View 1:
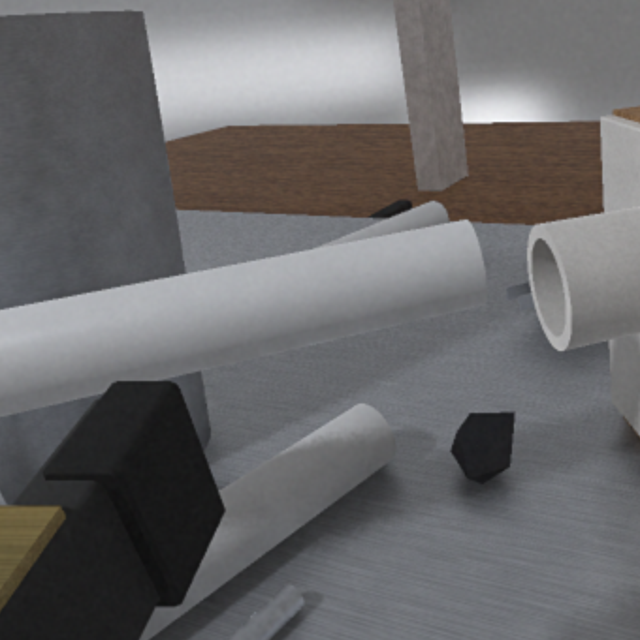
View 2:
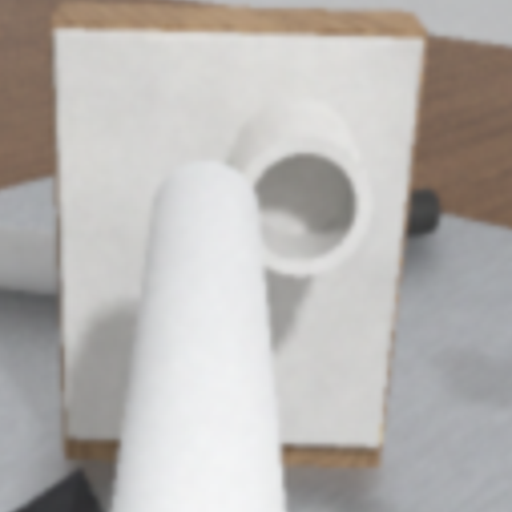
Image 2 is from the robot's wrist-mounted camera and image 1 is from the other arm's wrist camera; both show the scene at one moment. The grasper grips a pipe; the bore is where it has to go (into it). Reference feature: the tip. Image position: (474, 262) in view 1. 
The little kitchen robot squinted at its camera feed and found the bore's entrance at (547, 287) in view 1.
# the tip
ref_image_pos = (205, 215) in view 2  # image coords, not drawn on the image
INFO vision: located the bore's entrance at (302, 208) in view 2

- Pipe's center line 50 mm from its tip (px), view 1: (249, 310)
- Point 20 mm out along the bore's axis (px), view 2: (308, 238)
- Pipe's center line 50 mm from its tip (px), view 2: (202, 314)
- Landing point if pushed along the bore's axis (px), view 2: (205, 199)
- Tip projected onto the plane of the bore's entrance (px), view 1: (520, 254)

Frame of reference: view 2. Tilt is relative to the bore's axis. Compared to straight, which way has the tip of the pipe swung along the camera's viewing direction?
Toward the camera

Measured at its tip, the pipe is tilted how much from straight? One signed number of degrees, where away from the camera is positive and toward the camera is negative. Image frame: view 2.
-2°

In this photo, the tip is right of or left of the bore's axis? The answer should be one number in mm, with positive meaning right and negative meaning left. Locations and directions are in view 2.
-19.0

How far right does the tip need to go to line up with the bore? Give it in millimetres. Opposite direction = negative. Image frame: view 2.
19.0

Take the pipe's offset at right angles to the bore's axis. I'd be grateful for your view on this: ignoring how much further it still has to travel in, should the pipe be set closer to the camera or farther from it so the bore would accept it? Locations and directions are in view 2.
farther

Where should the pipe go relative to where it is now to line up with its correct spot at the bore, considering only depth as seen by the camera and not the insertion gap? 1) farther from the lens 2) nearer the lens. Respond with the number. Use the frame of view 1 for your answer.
2

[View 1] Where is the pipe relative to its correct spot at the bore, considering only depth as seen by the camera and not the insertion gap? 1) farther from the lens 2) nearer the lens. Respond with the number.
1

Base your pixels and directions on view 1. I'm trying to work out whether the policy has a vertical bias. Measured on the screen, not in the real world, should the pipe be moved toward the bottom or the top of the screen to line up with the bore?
Bottom

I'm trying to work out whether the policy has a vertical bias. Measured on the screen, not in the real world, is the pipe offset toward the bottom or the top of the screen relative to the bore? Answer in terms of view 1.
Top
